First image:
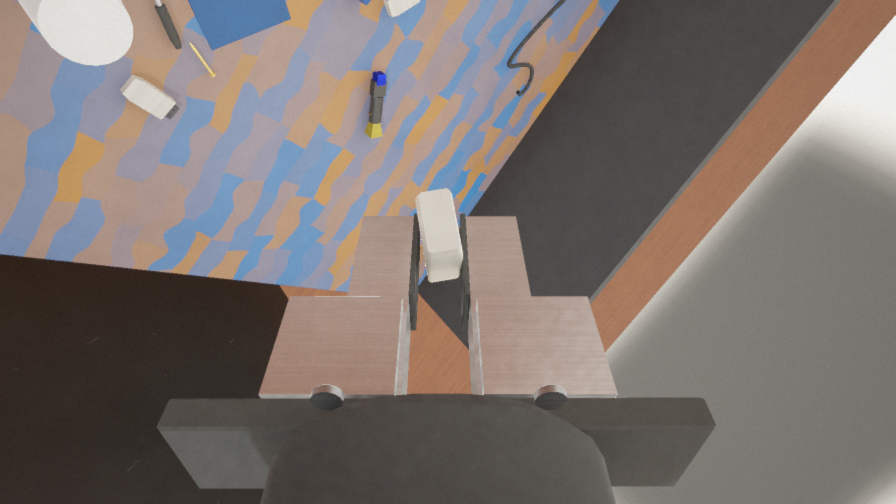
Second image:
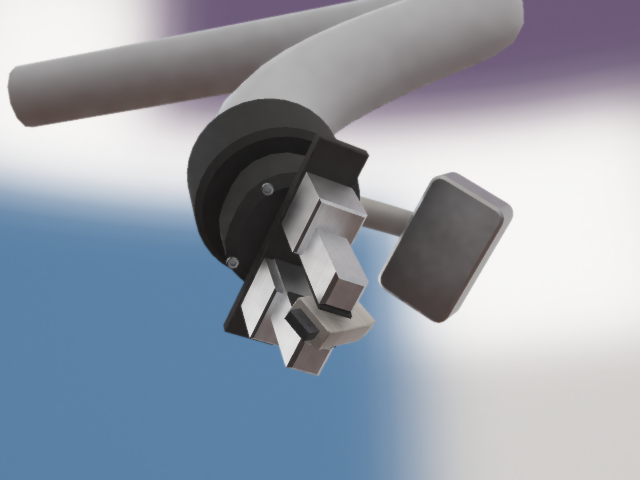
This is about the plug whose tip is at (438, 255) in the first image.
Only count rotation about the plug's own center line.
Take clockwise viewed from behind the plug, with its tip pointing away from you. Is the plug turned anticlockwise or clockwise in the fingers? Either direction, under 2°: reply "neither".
Anticlockwise
